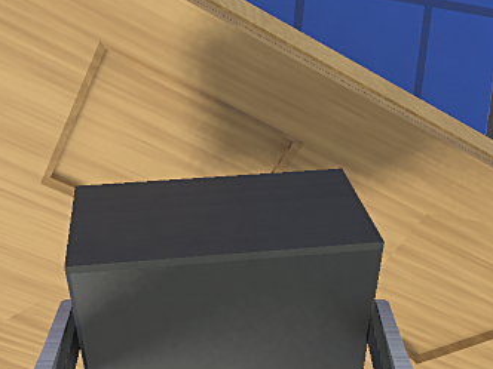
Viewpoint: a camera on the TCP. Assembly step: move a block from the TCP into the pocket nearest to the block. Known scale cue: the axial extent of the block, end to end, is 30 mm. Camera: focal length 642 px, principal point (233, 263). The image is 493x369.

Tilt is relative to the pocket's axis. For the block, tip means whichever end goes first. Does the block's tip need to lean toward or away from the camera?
It needs to lean toward the camera.

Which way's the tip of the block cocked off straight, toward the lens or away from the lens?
Away

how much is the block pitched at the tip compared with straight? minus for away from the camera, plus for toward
-2°

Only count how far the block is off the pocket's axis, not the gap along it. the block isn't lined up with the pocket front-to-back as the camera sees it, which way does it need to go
back, away from the camera

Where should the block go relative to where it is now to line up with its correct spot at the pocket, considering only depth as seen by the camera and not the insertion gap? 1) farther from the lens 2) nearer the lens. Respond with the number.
1

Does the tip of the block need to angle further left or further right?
Further right

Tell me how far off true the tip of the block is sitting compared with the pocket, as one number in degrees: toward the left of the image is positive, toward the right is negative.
6°

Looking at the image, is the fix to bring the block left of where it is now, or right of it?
The fix is to bring it left.

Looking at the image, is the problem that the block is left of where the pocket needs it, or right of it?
It's right of it.

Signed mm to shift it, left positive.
11.9 mm

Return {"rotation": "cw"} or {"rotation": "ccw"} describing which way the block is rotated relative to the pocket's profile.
{"rotation": "ccw"}
